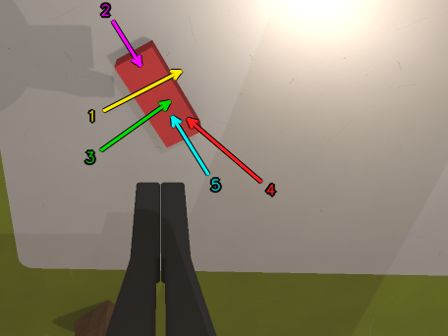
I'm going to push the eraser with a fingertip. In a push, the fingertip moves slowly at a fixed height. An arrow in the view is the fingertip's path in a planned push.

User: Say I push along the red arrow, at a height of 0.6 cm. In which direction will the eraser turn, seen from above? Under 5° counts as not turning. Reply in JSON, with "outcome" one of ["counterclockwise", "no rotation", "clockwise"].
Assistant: {"outcome": "no rotation"}
